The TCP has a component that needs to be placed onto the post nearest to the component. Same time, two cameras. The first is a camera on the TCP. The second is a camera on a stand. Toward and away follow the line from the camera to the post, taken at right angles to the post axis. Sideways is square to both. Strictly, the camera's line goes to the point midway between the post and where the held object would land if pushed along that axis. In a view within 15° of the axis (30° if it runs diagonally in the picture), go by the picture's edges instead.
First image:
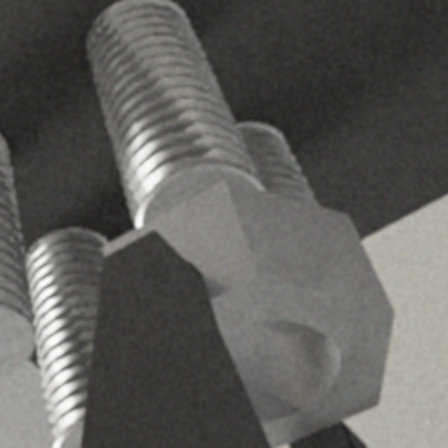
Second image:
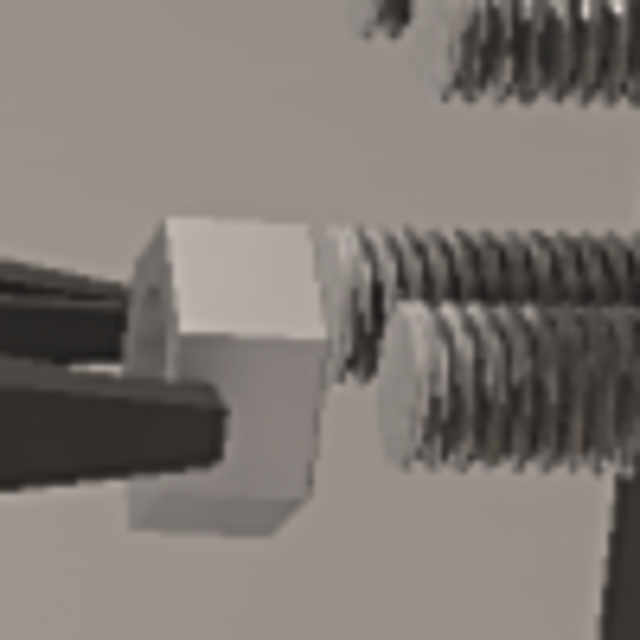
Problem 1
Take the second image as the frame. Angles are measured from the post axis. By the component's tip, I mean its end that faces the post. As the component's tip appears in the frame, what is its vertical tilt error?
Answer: Tip tilted down
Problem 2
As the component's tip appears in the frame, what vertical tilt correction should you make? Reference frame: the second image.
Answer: Tip tilted up
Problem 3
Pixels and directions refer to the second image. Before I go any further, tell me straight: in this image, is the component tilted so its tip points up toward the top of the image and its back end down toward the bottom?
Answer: No
